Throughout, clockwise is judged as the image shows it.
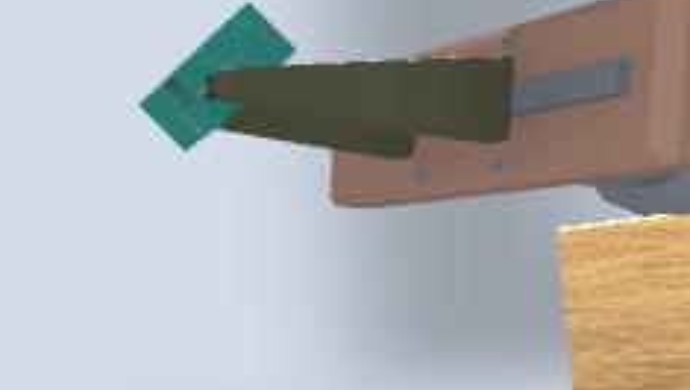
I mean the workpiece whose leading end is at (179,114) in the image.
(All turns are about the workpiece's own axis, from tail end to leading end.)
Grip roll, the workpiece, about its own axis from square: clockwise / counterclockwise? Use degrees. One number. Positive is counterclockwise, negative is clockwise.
+12

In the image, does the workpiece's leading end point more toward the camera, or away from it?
Toward
